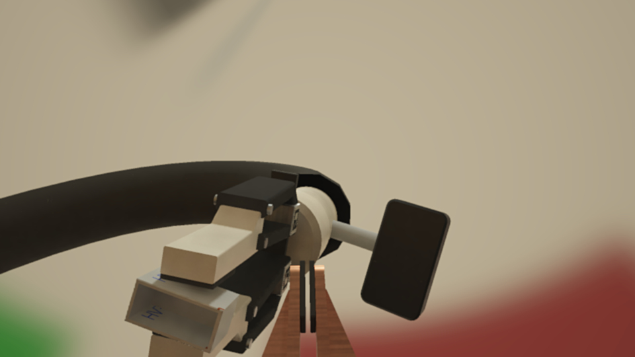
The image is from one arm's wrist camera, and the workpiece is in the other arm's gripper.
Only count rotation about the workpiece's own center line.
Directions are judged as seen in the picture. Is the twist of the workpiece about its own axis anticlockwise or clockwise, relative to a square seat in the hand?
clockwise
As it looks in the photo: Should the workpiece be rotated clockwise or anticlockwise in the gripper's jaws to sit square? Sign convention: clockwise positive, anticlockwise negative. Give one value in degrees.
-9
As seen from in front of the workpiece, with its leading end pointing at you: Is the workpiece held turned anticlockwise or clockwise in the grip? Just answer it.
clockwise
